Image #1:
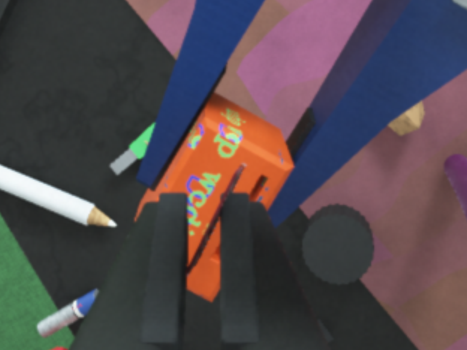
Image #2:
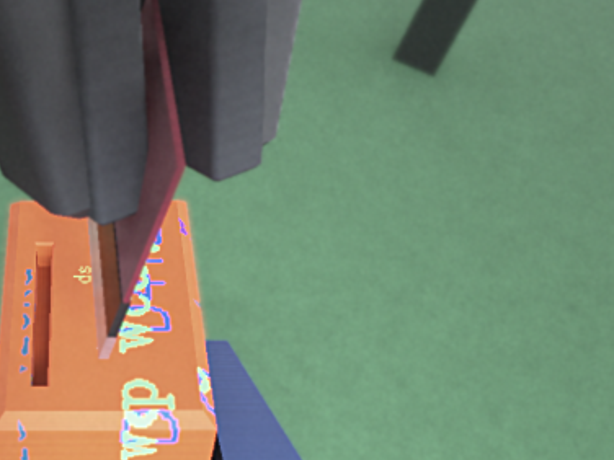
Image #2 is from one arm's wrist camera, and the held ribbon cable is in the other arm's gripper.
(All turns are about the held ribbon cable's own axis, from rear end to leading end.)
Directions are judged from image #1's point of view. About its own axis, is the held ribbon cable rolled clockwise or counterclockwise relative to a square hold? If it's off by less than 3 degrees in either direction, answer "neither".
clockwise

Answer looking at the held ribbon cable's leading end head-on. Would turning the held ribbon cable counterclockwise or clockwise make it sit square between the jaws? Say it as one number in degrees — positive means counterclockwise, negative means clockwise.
-26.5

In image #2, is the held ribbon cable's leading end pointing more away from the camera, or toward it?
away

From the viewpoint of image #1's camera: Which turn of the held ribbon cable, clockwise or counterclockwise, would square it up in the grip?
counterclockwise

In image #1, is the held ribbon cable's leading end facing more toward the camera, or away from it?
away

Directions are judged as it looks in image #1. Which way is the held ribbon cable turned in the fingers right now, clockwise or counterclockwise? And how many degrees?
clockwise, 26.5 degrees
